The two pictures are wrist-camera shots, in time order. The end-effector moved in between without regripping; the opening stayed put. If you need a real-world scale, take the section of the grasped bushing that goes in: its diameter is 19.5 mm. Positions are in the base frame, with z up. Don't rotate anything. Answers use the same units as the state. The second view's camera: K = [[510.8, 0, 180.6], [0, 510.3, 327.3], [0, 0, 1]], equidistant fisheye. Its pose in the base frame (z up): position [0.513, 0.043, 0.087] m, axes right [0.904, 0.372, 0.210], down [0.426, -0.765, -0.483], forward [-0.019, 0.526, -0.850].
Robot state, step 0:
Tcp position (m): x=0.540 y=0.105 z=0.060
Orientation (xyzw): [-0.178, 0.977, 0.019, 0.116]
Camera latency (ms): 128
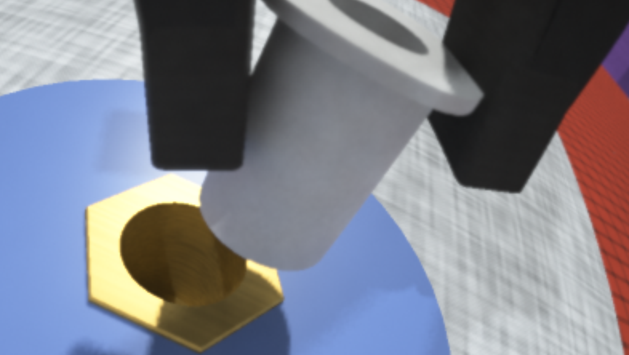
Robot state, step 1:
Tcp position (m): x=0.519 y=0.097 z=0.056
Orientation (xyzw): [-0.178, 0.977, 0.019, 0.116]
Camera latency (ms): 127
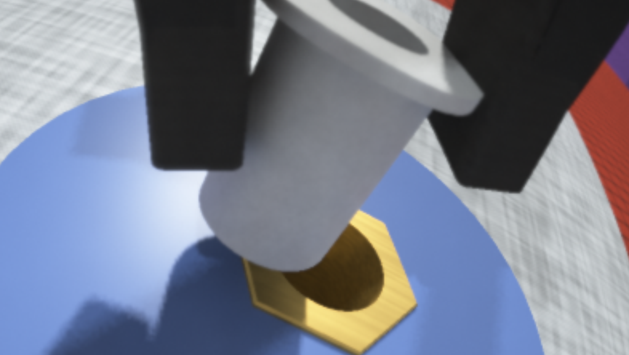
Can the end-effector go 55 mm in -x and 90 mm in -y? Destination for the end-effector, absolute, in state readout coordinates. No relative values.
x=0.464 y=0.007 z=0.056

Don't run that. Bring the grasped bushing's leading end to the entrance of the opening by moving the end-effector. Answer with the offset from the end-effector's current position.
x=0.012 y=0.005 z=-0.006
